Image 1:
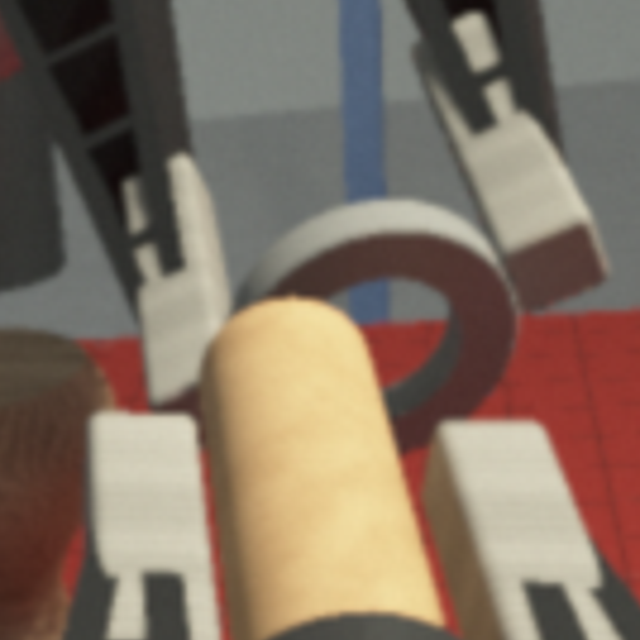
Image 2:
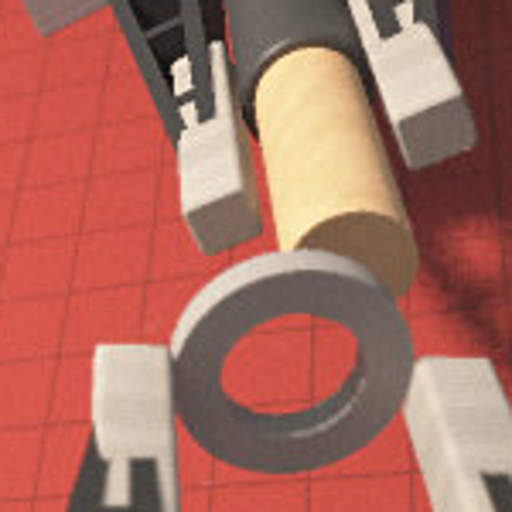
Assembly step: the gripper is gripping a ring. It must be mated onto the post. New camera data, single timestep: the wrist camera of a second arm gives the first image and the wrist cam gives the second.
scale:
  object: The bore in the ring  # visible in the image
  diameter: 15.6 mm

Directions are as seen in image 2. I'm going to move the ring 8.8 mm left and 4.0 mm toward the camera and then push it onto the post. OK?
No. That move goes the wrong way. Swing the ring's rear end 5 deg left and 4 deg away from the camera, pivoting on its leading end. Shift the ring 8.8 mm right and 4.0 mm toward the camera. Then guide it straight on.
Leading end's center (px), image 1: (375, 354)
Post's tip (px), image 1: (282, 374)
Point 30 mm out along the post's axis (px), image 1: (251, 216)
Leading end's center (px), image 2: (285, 355)
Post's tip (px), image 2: (351, 268)
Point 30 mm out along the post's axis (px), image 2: (396, 444)
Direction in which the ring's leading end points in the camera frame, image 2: [-0.01, -0.60, 0.80]
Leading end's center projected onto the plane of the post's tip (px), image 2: (278, 315)
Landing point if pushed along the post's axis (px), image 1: (388, 399)
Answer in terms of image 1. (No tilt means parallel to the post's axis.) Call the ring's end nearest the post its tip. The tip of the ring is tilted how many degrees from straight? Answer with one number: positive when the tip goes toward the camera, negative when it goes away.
-5°
